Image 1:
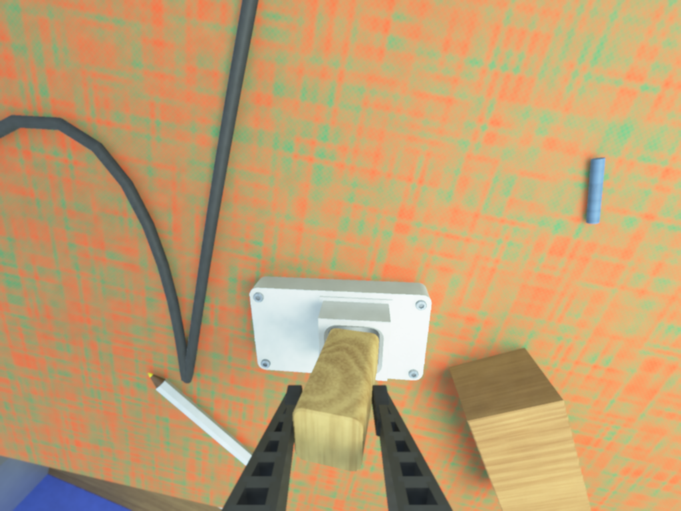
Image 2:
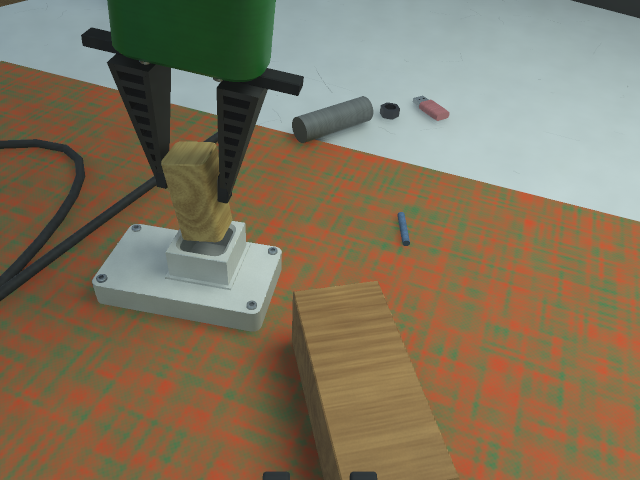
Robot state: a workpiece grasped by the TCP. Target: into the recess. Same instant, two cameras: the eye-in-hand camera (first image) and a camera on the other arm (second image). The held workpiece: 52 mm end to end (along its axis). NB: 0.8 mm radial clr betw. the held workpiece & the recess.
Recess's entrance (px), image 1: (353, 351)
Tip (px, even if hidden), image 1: (353, 350)
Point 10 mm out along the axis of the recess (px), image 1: (352, 364)
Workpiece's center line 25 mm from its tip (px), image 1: (343, 386)
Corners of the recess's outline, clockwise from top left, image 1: (327, 327), (380, 330), (378, 373), (328, 369)
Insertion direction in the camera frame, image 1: [0.10, -0.36, 0.93]
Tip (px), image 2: (208, 229)
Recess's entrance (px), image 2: (206, 236)
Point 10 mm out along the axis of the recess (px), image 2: (205, 223)
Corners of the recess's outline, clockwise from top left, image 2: (193, 219), (234, 226), (220, 255), (176, 247)
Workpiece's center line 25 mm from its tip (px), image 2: (199, 193)
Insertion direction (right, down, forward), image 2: [-0.05, 0.75, 0.66]
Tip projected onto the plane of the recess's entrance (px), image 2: (208, 233)
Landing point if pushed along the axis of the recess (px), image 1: (353, 346)
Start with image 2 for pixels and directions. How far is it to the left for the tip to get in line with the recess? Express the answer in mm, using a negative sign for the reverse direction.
1
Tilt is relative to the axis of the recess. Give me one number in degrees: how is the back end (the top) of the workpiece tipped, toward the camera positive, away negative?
-4°
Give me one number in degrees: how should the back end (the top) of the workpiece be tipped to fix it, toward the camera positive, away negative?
+4°
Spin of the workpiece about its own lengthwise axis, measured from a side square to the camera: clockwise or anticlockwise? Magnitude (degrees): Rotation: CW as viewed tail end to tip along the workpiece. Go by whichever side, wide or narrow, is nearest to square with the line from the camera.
28° clockwise
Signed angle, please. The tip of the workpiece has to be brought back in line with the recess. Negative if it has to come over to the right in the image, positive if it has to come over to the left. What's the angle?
6°
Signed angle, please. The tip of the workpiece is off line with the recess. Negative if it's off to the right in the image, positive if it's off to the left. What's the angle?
-6°
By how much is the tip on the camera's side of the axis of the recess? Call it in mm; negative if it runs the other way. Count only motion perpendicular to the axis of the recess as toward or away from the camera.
-3
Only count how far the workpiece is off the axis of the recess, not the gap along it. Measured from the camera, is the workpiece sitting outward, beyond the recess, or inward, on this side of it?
Outward
